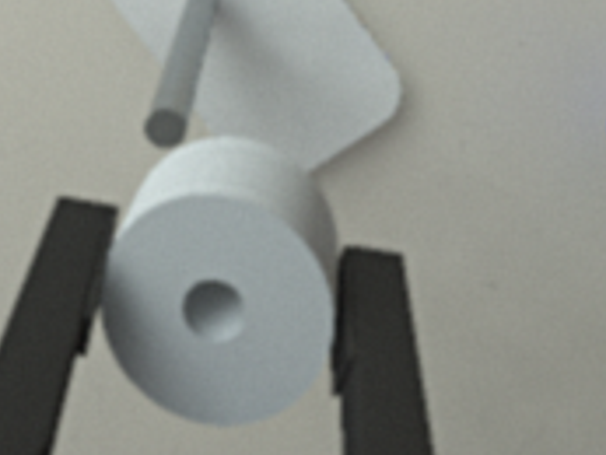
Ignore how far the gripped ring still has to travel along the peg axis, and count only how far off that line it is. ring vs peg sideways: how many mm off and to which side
14.5 mm, right

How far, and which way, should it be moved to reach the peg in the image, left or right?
14.5 mm left

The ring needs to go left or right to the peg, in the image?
Left

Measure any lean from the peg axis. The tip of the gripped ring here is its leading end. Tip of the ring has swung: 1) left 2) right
2

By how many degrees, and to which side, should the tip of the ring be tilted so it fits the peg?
6° to the left
